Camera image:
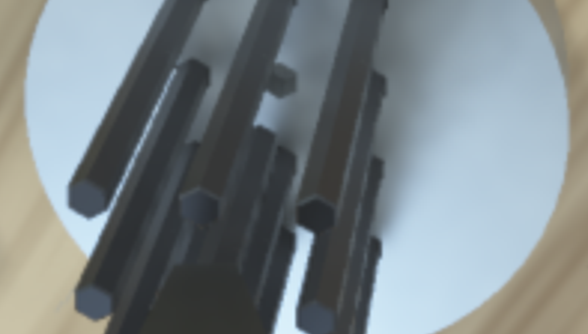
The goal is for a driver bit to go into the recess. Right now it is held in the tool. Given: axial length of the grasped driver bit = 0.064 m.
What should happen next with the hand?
It's lined up and straight, so guide it straight in.

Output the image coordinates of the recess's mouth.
(279, 80)

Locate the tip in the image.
(260, 140)

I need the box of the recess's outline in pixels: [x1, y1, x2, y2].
[261, 63, 297, 98]

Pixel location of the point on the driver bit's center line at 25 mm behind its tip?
(227, 240)

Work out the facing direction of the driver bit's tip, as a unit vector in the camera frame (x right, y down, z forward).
[0.18, -0.45, 0.88]

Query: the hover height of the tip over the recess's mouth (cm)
1.72 cm

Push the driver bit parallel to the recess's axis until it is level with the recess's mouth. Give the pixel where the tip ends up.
(279, 82)

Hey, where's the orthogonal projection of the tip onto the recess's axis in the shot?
(260, 138)

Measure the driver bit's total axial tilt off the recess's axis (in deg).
0°
